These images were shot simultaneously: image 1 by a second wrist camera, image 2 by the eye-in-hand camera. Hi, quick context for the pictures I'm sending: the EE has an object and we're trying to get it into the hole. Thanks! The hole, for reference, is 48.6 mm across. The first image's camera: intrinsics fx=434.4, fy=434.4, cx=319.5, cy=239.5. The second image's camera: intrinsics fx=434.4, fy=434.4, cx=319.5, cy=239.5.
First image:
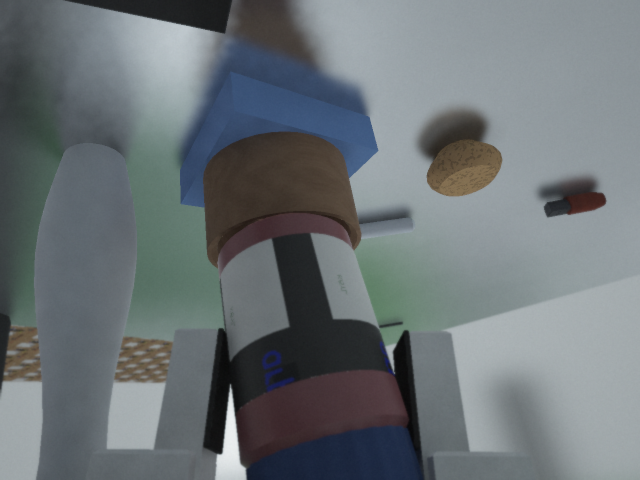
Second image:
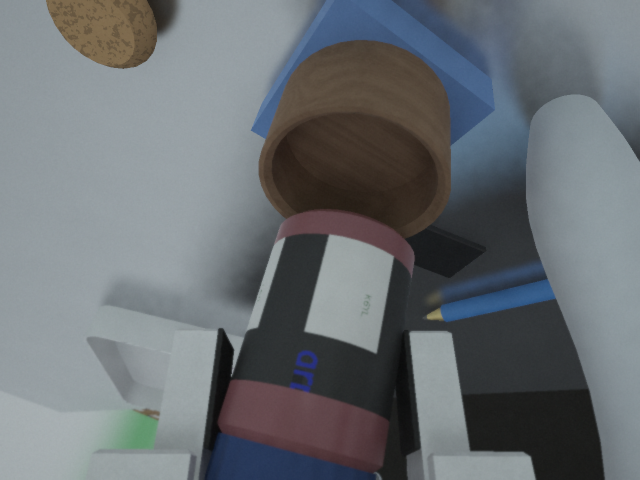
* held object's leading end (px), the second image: [346, 243]
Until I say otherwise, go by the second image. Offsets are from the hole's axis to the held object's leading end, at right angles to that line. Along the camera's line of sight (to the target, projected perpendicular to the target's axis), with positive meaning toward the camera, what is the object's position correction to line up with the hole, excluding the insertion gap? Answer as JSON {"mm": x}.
{"mm": 16.4}
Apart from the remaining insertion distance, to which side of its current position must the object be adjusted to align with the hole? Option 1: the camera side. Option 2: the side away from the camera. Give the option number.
1
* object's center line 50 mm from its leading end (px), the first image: [319, 409]
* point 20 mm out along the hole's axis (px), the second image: [342, 241]
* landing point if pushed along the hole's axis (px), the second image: [349, 223]
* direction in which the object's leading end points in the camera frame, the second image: [0.23, -0.87, 0.44]
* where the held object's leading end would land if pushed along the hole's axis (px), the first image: [281, 229]
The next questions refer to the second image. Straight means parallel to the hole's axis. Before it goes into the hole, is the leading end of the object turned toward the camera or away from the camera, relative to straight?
toward
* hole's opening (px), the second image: [351, 187]
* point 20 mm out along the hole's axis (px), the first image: [293, 301]
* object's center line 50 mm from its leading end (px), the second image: [306, 410]
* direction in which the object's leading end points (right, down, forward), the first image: [-0.22, -0.80, 0.56]
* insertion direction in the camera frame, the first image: [-0.16, -0.89, 0.42]
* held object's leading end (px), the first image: [284, 251]
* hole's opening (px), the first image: [286, 249]
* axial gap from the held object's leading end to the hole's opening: 8.0 mm
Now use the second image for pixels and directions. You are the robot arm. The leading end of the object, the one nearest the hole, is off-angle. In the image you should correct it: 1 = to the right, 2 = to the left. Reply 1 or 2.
2
